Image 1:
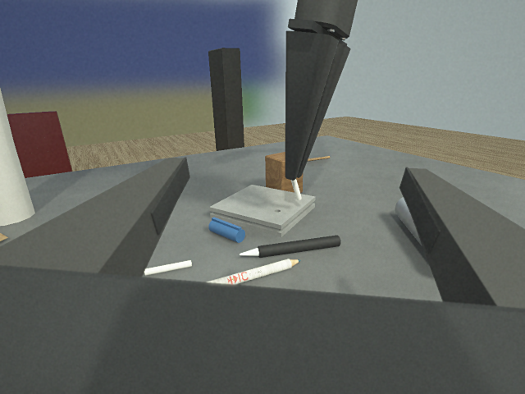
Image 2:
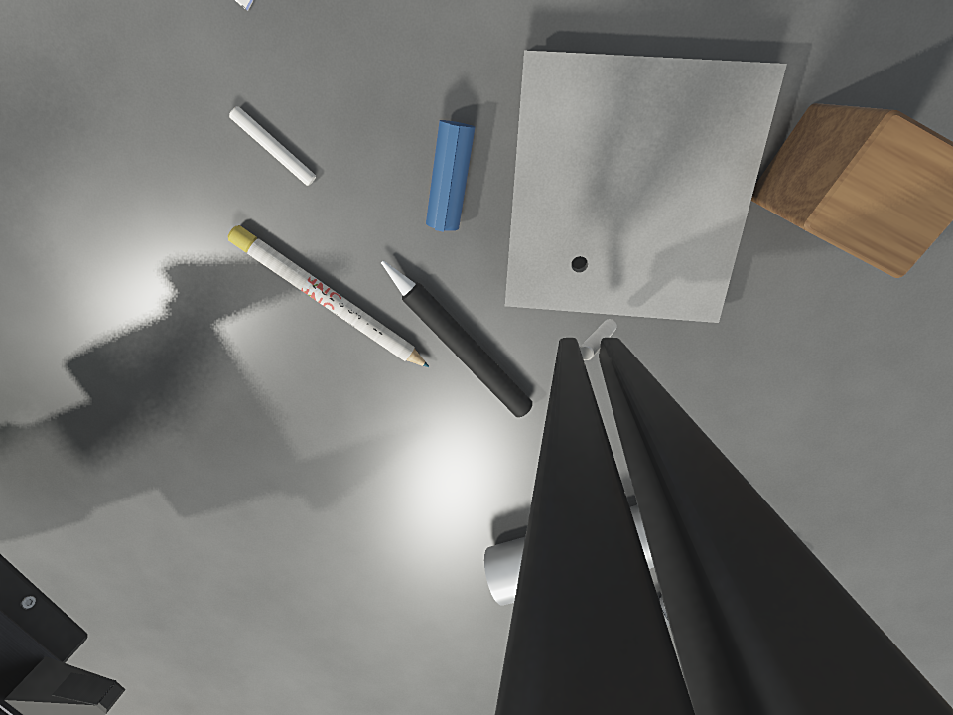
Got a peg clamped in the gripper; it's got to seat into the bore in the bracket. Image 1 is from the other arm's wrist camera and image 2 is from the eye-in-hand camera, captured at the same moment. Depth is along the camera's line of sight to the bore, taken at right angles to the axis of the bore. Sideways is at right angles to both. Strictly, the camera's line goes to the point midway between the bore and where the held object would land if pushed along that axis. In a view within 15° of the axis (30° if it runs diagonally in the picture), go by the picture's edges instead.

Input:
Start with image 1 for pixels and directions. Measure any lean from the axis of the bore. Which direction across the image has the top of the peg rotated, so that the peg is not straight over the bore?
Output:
Left

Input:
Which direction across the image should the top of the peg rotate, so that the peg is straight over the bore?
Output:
Right

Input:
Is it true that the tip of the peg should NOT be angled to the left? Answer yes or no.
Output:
no

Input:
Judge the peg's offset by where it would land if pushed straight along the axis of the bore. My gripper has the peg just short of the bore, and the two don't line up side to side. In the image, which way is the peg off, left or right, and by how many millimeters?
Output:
Right, 23 mm

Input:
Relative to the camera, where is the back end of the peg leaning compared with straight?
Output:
Toward the camera

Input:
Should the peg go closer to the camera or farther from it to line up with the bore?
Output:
Closer

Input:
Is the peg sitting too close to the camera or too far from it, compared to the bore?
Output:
Too far

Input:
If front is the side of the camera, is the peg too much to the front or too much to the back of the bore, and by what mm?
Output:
Too much to the back, 3 mm.
